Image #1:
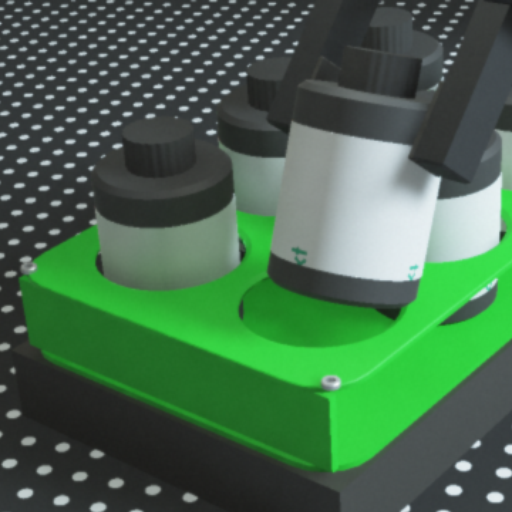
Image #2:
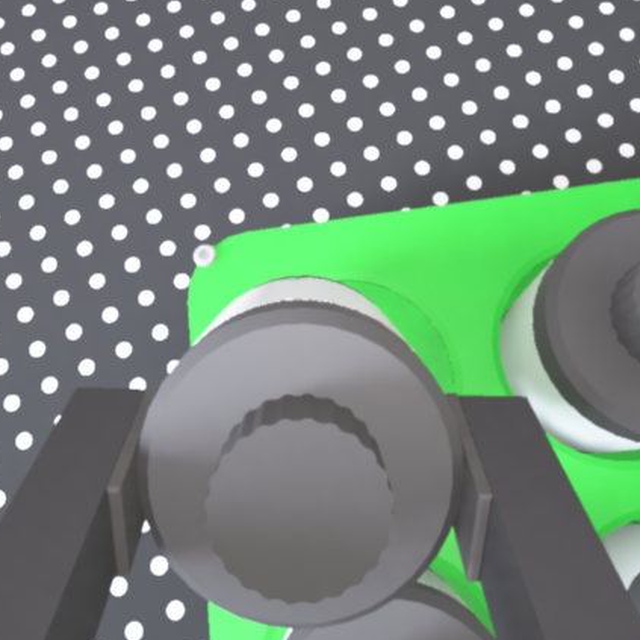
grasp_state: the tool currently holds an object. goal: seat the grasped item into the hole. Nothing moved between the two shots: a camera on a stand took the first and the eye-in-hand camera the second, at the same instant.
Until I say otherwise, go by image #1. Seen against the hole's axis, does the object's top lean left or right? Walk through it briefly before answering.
Bottom at (340, 290)
50 mm back along its center line: (369, 131)
If it were straight, that would be at (335, 142)
The difference has a component of 35.1 px right
At about 3.34 px/mm, that's 35.1 / 3.34 = 10.5 mm
Its top leans asin(10.5 / 50) = 12° that way, so its bottom points left
=> right
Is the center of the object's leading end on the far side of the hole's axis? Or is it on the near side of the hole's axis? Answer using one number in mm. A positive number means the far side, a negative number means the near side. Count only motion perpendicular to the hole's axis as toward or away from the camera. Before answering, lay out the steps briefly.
Bottom at (340, 290), hole at (319, 301)
Gap along the axis ≈ 8.2 mm
Pushed straight in, it lands at (341, 312)
Its miss has a component of 11.8 px to the near side
Scale that way ≈ 1.57 px/mm
Offset = 11.8 / 1.57 = 7.5 mm
=> -7.5
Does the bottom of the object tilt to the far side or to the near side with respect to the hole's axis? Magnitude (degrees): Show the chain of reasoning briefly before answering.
If it were straight, the object would be seen about 61° from end-on
It's seen about 79° from end-on
Its top leans 79 - 61 = 18° to the far side, so its bottom points to the near side
=> near side, 18°
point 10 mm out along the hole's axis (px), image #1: (318, 274)
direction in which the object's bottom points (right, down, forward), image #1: [-0.16, 0.96, 0.24]
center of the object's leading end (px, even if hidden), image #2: (302, 375)
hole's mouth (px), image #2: (345, 382)
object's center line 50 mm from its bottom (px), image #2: (300, 447)
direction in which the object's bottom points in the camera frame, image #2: [0.00, -0.05, 1.00]
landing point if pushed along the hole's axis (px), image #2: (304, 380)
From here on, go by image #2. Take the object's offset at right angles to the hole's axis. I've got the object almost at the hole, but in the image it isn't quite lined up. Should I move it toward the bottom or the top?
bottom
